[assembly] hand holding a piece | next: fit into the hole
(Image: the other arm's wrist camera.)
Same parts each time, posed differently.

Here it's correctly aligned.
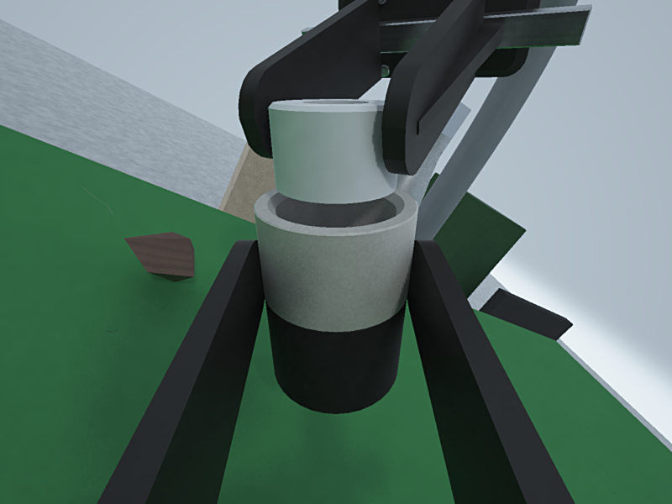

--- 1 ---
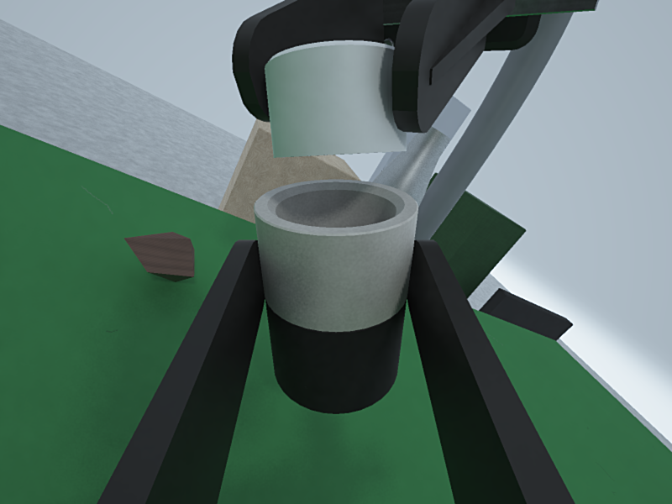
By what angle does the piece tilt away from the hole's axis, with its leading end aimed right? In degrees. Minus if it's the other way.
2.8
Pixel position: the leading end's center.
[339, 154]
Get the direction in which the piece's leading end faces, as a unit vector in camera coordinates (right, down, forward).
[0.05, 0.96, 0.29]

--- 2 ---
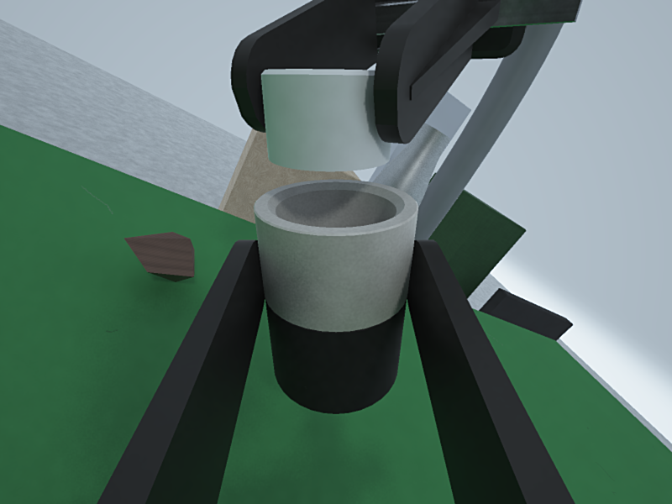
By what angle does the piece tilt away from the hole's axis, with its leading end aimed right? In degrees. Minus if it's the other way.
-0.6
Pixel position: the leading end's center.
[329, 156]
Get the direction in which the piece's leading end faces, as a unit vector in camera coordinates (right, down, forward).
[-0.01, 0.88, 0.47]
